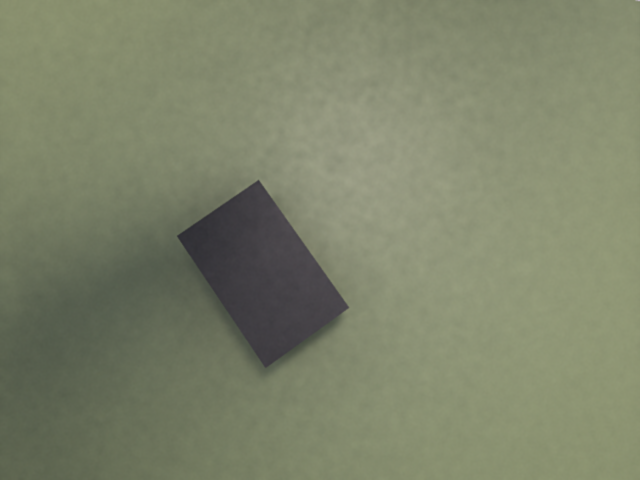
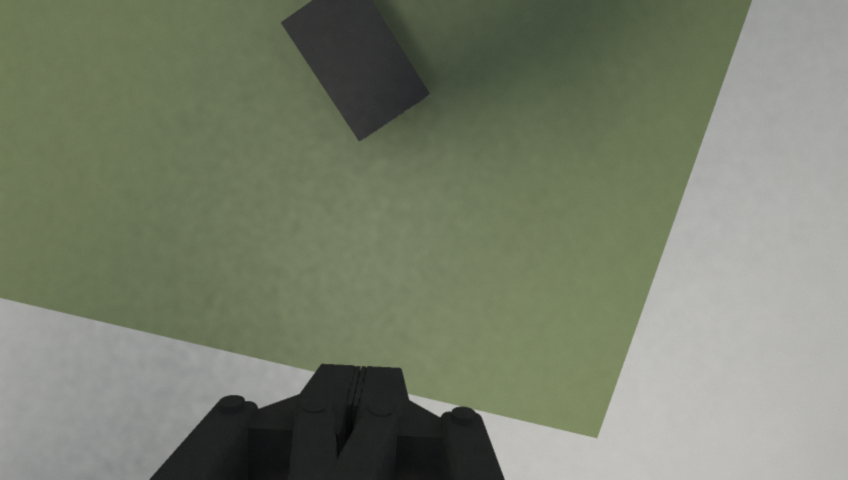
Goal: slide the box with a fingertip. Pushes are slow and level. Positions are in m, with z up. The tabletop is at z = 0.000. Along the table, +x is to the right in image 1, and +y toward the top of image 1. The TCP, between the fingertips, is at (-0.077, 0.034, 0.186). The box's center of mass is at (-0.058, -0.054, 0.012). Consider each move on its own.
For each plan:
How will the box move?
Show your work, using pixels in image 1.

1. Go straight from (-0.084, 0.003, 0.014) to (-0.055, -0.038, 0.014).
Center of mass: (266, 272)
Path: (208, 144) to (271, 233)
Looking along the push, its line passes 0.012 m left of the center of mass.
Pushing on the left turns it clockwise.
Answer: It slides, and turns clockwise by about 25° (seen from above).

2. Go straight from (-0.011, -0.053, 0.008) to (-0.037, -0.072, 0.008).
Center of mass: (266, 272)
Path: (372, 270) to (313, 313)
Looking along the push, its line passes 0.026 m left of the center of mass.
Pushing on the left turns it clockwise.
Answer: It slides, and turns clockwise by about 35° (seen from above).
